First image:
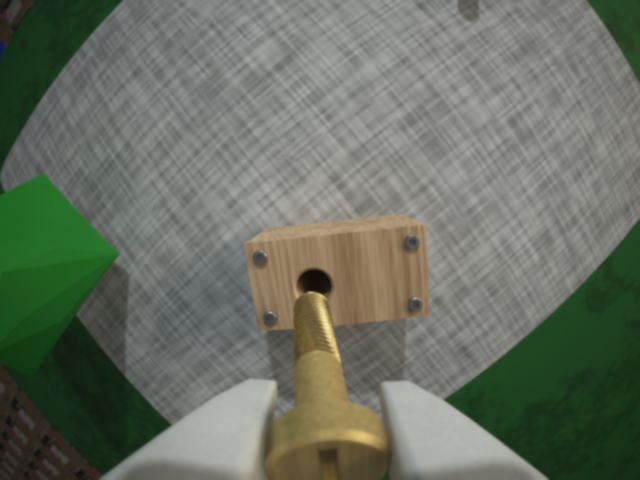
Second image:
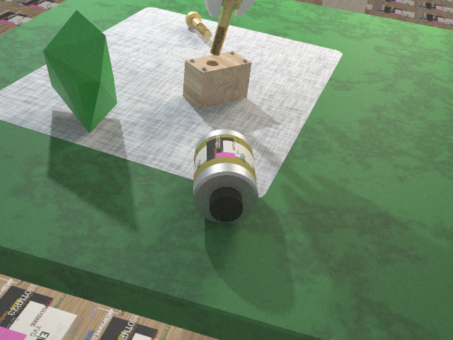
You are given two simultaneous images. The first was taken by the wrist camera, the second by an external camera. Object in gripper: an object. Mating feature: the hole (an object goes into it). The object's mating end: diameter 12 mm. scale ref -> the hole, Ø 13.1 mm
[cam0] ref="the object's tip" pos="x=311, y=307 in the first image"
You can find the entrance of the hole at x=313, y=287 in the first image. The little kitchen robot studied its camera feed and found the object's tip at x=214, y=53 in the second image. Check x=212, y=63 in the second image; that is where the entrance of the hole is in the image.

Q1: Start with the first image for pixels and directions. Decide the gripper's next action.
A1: Tilt the object's tail end 9° to the left and 6° toward the viewer, pivoting on its leading end. Move the object 1 mm to the left and 3 mm toward the viewer. Then push it straight in.
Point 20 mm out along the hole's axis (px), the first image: x=308, y=307
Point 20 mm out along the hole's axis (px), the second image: x=214, y=45
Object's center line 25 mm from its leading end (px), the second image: x=221, y=31
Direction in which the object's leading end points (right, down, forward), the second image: [-0.28, 0.76, 0.59]
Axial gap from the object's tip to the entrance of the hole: 13 mm
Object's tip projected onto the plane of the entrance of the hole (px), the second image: x=213, y=64
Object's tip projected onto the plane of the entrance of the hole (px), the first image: x=314, y=295
